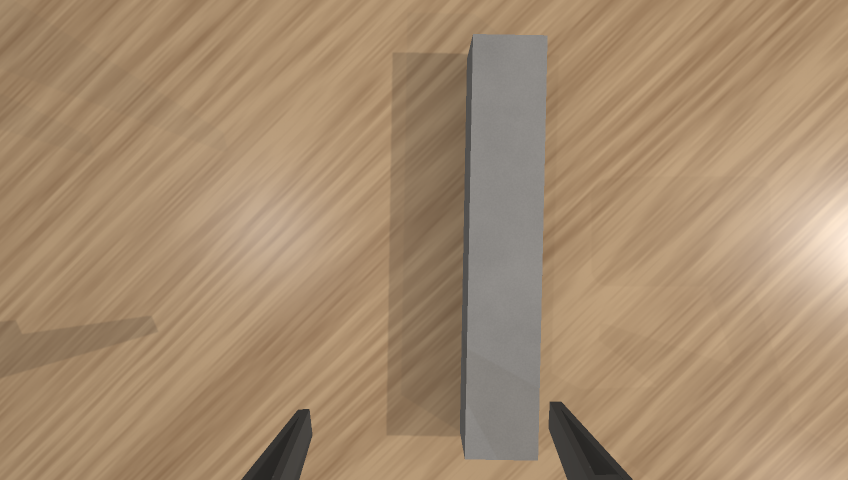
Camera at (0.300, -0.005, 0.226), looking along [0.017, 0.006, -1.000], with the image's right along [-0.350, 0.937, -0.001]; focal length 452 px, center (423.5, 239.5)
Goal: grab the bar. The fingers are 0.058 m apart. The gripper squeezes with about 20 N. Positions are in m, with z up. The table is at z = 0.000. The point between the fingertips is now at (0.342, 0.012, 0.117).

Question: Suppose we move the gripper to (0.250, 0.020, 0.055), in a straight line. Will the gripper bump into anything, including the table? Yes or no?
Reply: No

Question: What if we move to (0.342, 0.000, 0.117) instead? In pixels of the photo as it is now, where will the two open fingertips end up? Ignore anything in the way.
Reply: (263, 404) and (501, 397)

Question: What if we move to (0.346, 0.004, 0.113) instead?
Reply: (279, 417) and (508, 410)

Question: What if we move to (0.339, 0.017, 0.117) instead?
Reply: (336, 415) and (574, 408)

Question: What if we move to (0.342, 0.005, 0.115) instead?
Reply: (286, 409) and (520, 402)

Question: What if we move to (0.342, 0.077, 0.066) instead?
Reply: (517, 425) and (680, 420)
